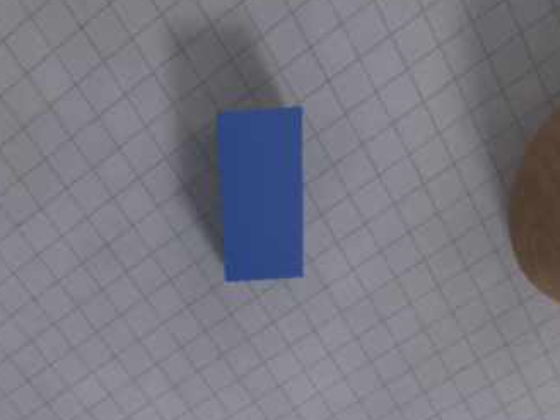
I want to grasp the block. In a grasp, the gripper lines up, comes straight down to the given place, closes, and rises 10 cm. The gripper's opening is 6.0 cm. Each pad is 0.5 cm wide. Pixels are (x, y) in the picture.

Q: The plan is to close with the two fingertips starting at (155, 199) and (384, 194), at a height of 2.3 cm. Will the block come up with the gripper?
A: Yes
